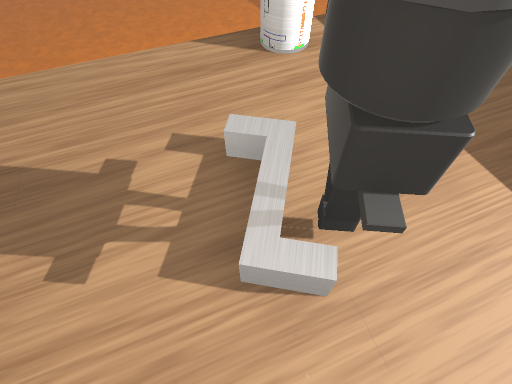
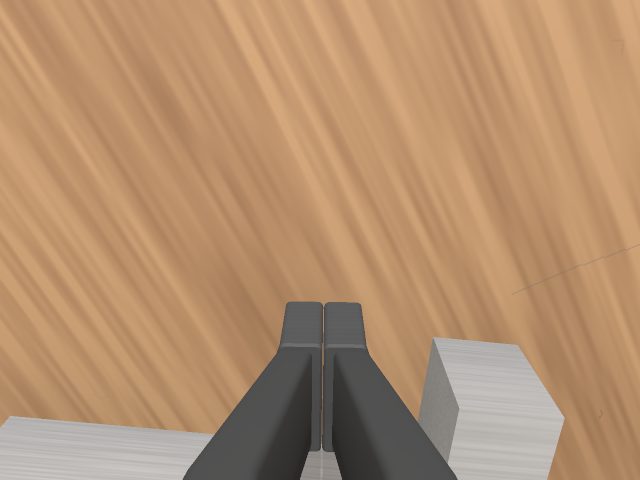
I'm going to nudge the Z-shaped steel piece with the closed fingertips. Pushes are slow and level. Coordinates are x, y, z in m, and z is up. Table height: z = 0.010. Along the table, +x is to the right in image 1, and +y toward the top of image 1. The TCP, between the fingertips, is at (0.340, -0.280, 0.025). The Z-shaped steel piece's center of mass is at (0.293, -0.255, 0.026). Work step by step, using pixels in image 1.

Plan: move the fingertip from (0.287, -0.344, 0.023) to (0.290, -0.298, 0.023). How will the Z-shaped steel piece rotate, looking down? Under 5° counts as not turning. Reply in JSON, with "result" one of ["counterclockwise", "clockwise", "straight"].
Center of mass: (271, 192)
Path: (266, 309) to (269, 243)
Looking along the push, its line passes 0.001 m right of the center of mass.
That leaves almost no lever to turn it.
Answer: {"result": "straight"}
